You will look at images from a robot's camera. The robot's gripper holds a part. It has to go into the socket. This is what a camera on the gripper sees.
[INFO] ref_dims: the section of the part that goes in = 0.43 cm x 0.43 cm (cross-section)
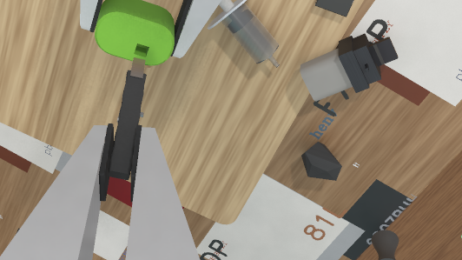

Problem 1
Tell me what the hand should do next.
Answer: Swing the part's tail end 3 degrees right and 12 degrees closer to the camera, pivoting on its tip. Turn it 6 degrees clockwise, as seen from its tail end. Move the part 0.6 mm right and 3.8 mm farther from the camera. Then guide it straight in.
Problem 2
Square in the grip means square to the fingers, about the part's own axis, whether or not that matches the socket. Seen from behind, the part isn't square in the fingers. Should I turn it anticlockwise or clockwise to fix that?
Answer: anticlockwise
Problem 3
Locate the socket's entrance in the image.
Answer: (141, 50)
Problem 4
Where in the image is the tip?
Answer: (138, 62)
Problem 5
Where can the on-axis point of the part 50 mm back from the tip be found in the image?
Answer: (119, 174)
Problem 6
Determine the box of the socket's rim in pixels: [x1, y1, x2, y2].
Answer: [133, 43, 149, 57]
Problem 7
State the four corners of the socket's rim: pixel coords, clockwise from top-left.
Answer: (137, 43), (149, 47), (145, 57), (133, 53)
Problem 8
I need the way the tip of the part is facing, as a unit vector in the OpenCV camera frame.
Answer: [0.04, -0.75, 0.66]
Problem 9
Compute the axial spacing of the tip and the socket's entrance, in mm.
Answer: 15.4 mm
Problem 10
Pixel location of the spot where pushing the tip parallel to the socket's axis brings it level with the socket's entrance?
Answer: (140, 41)
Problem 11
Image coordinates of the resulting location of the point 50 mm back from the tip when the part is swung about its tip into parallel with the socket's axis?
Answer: (129, 151)
